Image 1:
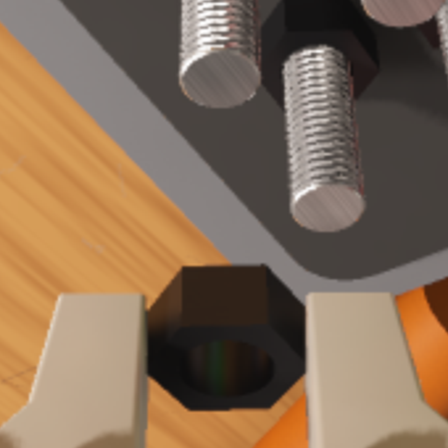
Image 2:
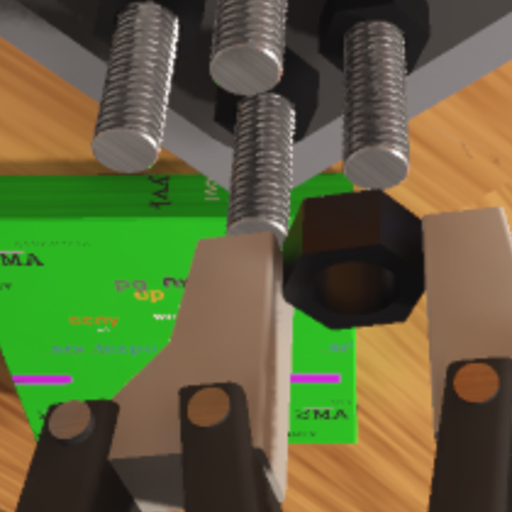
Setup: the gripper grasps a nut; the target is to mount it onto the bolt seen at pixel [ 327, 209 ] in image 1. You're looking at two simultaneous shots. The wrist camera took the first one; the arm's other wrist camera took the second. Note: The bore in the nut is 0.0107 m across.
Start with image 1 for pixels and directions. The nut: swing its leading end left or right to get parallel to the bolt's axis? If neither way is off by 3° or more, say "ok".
ok

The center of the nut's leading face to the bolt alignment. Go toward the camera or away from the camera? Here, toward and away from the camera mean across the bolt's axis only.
away

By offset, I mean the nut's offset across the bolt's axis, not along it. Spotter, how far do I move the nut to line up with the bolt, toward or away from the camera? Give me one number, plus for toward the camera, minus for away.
-8.9 mm

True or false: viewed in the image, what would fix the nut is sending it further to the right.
True

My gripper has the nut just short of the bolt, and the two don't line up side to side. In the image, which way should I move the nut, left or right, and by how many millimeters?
Right, 12.9 mm

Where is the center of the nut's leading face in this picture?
[226, 308]

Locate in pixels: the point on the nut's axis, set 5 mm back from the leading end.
[226, 343]

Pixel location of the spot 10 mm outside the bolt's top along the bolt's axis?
[332, 268]

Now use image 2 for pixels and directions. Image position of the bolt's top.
[245, 71]

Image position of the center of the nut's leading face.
[355, 232]

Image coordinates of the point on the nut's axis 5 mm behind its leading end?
[355, 265]

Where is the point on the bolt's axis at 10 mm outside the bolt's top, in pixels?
[240, 126]

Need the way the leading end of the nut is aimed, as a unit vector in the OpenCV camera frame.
[0.00, -0.70, 0.72]

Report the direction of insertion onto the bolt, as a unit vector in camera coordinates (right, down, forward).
[0.00, -0.70, 0.72]

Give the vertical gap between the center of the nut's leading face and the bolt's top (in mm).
22.6 mm

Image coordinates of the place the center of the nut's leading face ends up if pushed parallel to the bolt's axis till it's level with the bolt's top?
[354, 101]

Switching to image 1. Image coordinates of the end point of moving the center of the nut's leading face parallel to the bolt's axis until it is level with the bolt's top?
[226, 166]
